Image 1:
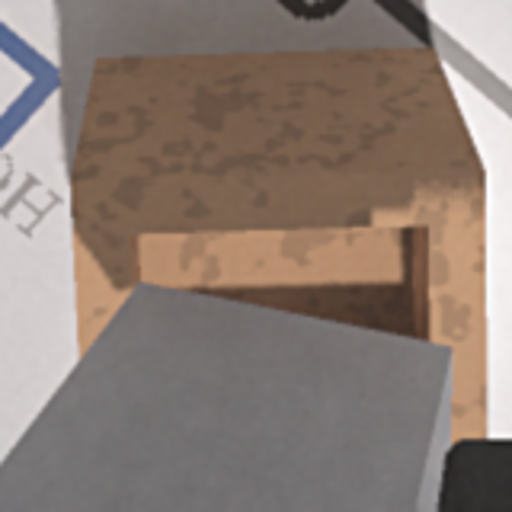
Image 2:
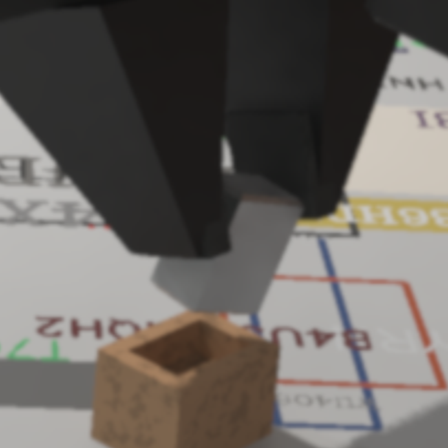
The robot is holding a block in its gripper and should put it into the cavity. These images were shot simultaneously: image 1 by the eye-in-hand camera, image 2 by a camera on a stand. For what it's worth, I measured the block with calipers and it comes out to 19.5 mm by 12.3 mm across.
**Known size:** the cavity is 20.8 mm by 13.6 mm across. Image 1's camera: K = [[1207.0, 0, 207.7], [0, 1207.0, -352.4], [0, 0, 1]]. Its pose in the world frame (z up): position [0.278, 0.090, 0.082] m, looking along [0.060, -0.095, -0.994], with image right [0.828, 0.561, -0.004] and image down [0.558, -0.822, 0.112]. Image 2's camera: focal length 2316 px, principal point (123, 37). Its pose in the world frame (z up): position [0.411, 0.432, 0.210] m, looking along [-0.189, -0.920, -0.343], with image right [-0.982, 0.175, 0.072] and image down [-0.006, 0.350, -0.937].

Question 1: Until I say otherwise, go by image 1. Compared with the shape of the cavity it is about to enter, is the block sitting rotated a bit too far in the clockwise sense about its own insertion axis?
Yes

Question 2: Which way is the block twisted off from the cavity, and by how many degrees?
Clockwise, 2.6°

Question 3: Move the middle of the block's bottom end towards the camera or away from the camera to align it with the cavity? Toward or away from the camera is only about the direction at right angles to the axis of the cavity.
away

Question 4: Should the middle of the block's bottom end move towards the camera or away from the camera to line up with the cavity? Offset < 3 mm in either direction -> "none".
none

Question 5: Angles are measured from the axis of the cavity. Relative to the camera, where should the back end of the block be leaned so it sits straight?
Away from the camera

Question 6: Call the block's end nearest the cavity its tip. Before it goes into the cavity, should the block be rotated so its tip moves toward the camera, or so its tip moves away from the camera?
It should be rotated so its tip moves toward the camera.
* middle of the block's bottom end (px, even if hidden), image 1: (291, 405)
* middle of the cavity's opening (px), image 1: (281, 321)
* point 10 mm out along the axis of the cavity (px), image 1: (290, 428)
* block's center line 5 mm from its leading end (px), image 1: (268, 456)
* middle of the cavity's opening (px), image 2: (189, 347)
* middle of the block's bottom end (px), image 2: (202, 300)
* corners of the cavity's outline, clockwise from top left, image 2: (126, 350), (199, 318), (251, 344), (179, 377)
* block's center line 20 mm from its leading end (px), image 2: (243, 205)
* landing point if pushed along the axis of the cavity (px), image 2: (198, 351)
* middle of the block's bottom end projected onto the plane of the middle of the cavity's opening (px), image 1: (281, 292)

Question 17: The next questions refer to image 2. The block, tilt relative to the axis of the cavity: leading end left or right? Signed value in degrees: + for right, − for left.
-17.2

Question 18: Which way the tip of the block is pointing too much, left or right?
It points too much to the left.
